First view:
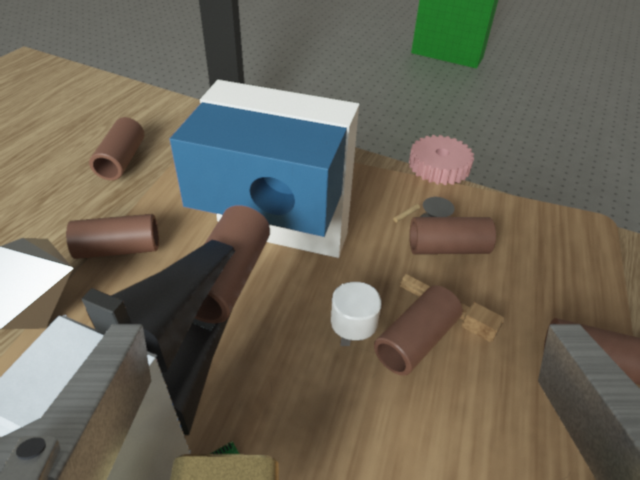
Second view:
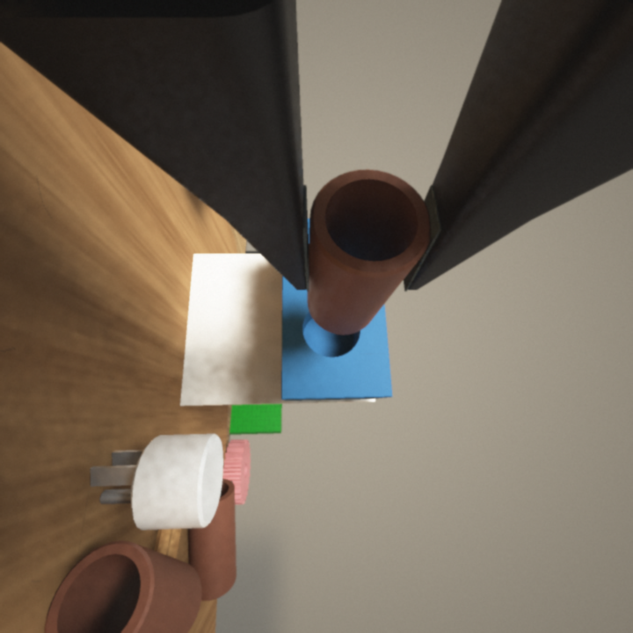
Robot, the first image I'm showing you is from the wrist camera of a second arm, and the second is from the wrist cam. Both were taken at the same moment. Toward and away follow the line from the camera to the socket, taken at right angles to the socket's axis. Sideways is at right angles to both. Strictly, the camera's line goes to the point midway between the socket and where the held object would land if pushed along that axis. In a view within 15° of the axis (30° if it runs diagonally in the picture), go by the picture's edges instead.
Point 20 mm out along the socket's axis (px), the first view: (260, 217)
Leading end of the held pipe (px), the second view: (342, 300)
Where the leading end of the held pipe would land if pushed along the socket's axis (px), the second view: (335, 320)
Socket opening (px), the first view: (272, 196)
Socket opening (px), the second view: (331, 328)
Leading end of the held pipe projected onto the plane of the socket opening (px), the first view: (265, 192)
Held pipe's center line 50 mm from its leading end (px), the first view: (209, 289)
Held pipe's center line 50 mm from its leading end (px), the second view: (363, 240)
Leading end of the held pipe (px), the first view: (246, 225)

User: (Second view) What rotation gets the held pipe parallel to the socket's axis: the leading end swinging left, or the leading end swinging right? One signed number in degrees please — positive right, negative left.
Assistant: 0.0

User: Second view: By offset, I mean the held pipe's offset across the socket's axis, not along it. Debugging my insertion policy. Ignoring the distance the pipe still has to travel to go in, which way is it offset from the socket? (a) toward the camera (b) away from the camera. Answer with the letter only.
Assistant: b

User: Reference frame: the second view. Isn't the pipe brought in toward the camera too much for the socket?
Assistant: No
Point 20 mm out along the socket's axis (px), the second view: (335, 317)

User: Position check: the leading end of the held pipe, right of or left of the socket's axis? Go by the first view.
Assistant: Left
